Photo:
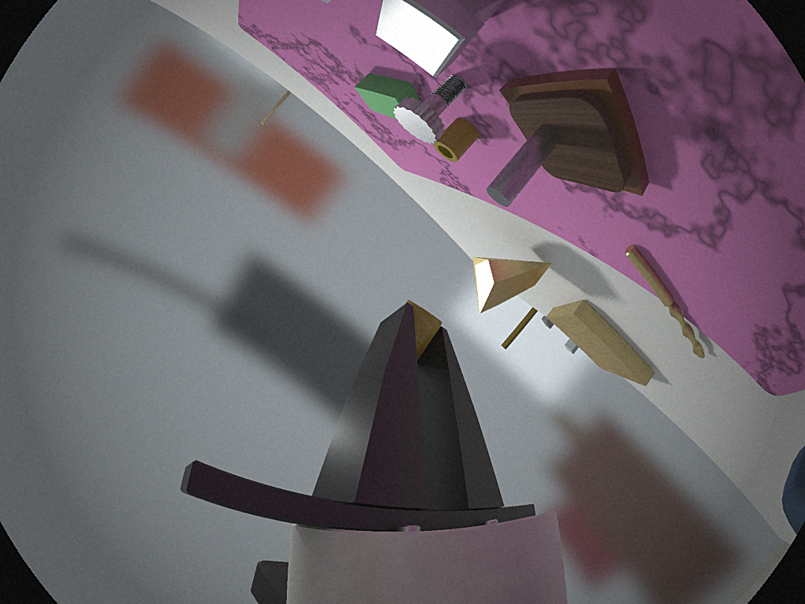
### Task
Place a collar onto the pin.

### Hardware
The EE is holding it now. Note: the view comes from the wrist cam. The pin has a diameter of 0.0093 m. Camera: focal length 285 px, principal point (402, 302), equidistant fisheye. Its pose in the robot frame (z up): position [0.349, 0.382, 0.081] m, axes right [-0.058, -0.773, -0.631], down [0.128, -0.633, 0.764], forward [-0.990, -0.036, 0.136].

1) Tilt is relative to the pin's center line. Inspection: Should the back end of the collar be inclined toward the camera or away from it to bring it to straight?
The back end should be inclined 9° away from the camera.
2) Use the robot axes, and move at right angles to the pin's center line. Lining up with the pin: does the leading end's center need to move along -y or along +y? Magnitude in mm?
8.3 mm +y
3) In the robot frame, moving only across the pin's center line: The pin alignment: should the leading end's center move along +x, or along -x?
+x
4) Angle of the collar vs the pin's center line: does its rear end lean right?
yes
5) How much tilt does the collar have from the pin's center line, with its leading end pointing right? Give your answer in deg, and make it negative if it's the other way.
-6
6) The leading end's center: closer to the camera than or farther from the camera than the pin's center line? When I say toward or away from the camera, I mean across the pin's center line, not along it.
farther
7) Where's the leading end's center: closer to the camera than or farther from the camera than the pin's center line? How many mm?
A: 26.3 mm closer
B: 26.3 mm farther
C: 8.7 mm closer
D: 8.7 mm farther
B
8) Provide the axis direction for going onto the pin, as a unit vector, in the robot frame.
[0.00, 0.00, -1.00]
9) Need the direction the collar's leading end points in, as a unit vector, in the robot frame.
[-0.17, 0.09, -0.98]
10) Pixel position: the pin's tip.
(497, 197)
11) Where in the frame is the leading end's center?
(425, 311)
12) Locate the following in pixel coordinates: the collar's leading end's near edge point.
(426, 310)
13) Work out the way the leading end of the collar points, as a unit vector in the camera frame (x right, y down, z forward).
[0.56, -0.83, 0.03]
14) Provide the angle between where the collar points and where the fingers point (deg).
54
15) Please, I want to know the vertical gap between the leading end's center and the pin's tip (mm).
46.5
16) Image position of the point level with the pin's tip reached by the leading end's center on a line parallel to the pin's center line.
(496, 224)
